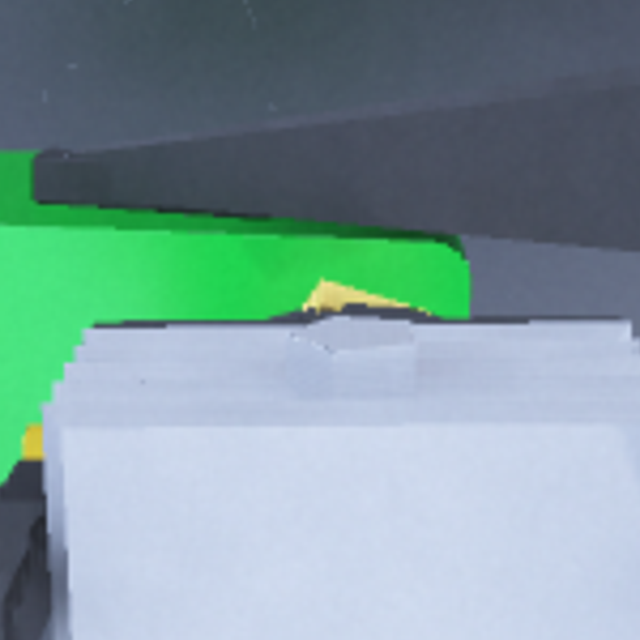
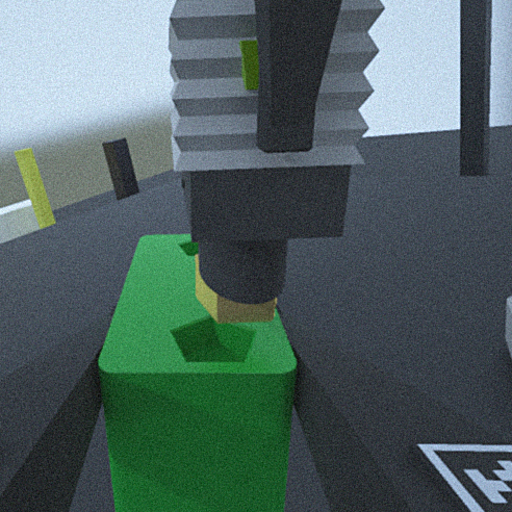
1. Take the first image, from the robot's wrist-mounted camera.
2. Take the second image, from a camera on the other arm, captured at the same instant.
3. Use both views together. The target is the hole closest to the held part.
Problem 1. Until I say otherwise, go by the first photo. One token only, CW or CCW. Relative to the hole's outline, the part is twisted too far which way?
CCW
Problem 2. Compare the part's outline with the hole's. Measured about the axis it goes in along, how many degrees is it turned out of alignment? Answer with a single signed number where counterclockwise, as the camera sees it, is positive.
+3 degrees
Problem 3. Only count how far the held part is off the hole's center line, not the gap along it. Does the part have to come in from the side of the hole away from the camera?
No
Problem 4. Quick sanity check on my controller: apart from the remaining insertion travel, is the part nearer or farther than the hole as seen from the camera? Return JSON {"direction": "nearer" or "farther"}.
{"direction": "nearer"}
